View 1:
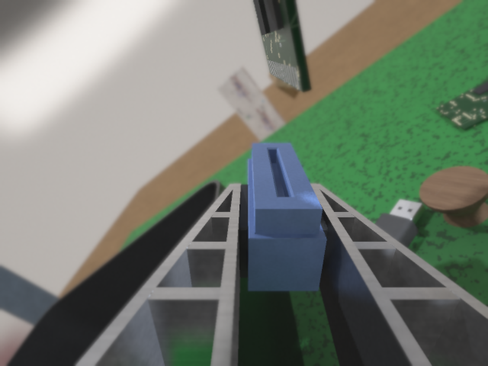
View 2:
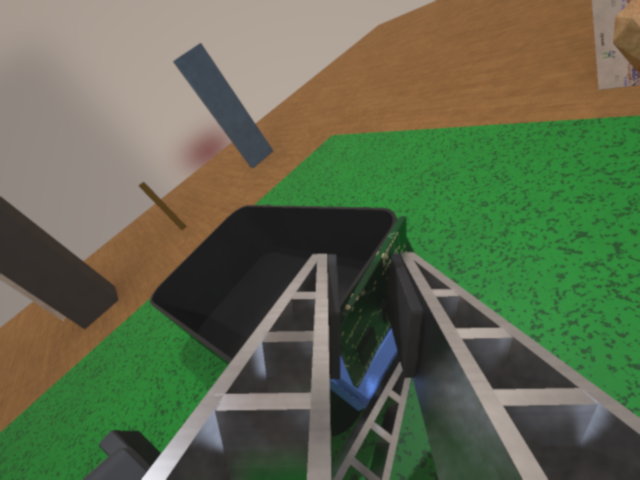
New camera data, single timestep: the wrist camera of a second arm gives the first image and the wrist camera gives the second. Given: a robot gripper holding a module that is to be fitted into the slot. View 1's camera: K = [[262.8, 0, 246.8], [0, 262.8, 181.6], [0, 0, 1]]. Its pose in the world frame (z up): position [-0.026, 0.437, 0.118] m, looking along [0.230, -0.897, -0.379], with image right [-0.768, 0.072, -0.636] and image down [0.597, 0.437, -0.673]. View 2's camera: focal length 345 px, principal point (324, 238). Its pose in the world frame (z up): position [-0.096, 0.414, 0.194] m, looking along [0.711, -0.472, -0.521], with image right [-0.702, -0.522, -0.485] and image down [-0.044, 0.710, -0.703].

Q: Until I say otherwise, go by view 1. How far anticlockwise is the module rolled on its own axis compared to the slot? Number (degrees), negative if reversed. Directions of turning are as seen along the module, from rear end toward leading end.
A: 4.3

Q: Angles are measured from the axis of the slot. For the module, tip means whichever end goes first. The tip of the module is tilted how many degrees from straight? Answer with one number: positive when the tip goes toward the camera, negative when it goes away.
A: -4.6°

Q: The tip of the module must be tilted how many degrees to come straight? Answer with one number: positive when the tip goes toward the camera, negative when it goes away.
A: +4.6°

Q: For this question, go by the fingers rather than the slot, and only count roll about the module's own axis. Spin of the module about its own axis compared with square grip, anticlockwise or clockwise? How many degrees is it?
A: 32.5° clockwise

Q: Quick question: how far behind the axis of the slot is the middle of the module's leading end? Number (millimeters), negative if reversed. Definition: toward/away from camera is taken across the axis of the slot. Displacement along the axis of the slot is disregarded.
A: -11.4

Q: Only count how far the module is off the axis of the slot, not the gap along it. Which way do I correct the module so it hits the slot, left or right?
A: left

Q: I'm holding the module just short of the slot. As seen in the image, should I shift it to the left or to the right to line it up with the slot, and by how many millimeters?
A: To the left, 0.8 mm

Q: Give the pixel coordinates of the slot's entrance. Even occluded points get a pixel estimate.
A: (277, 166)

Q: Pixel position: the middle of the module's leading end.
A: (285, 80)

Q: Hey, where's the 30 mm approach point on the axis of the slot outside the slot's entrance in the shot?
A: (283, 58)

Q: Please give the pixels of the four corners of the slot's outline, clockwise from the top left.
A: (268, 147), (276, 147), (292, 195), (278, 195)

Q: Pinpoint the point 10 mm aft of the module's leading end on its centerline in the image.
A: (274, 31)

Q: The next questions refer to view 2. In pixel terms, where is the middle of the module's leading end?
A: (381, 337)

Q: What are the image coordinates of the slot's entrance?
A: (383, 332)

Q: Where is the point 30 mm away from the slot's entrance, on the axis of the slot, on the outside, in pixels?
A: (404, 306)

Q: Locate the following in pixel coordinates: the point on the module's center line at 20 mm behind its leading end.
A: (377, 308)

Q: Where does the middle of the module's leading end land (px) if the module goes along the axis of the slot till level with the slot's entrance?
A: (367, 355)

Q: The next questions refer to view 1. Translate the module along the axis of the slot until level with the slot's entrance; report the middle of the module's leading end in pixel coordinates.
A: (279, 183)
